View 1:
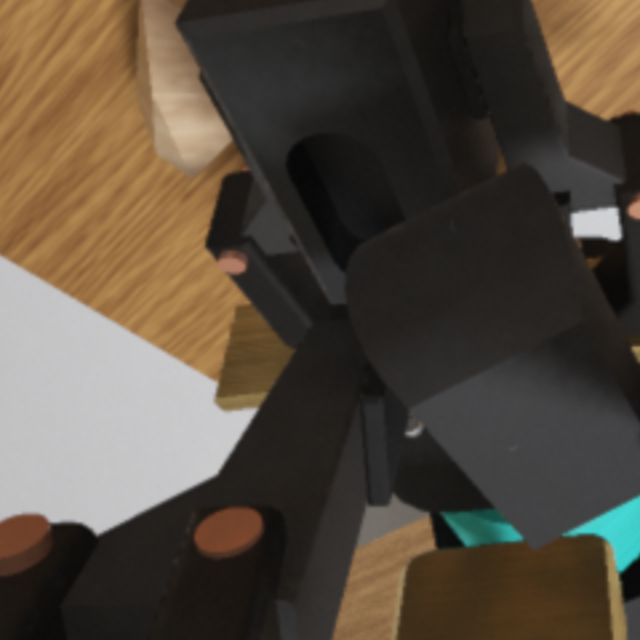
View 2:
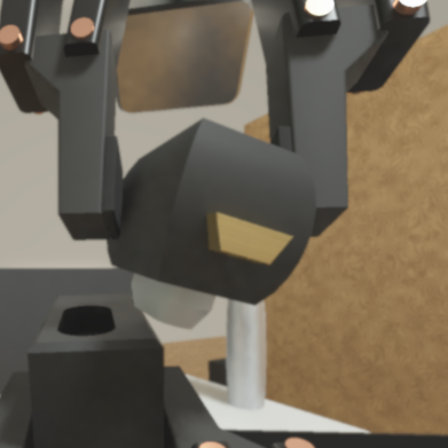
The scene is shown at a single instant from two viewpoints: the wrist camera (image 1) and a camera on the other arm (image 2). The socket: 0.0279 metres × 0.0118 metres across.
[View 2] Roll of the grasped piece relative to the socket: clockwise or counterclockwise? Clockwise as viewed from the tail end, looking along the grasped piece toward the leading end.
counterclockwise
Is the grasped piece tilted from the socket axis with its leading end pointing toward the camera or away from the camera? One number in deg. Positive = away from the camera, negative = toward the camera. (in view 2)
-5
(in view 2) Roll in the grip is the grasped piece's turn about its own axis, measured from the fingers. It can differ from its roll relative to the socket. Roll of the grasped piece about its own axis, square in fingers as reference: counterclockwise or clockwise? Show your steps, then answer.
Across its leading end, its midline runs from (144, 312) to (177, 320)
Square in the fingers, that would run from (143, 311) to (179, 321)
So it's rolled about 22° counterclockwise
=> counterclockwise
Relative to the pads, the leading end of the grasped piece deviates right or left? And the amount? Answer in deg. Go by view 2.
left, 15 deg
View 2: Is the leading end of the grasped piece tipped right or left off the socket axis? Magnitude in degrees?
left, 16 deg
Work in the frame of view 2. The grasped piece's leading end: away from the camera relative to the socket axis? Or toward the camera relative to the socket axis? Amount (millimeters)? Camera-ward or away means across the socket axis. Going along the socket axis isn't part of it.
toward, 6.5 mm
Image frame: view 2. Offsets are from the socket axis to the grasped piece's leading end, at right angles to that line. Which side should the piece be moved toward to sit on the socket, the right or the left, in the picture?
left
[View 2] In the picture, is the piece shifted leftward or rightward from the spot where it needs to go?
It's shifted rightward.
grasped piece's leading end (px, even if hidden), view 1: (485, 248)
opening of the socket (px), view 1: (356, 214)
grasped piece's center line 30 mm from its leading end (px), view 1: (549, 432)
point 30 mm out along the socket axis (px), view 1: (314, 425)
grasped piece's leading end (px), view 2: (161, 316)
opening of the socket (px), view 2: (87, 318)
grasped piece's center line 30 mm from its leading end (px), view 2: (202, 168)
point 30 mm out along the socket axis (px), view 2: (81, 177)
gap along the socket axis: 1.7 mm
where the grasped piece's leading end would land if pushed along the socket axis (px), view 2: (161, 324)
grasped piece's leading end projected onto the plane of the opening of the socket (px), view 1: (486, 238)
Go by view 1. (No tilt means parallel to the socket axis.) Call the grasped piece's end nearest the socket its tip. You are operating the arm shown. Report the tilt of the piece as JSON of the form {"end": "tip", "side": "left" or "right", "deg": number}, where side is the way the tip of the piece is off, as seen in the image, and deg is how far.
{"end": "tip", "side": "left", "deg": 14}
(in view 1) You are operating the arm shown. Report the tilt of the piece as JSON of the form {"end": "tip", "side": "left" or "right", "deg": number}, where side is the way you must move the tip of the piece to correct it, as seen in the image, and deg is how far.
{"end": "tip", "side": "right", "deg": 14}
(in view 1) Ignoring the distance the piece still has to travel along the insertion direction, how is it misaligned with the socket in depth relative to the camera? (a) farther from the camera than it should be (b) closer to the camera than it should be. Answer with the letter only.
a
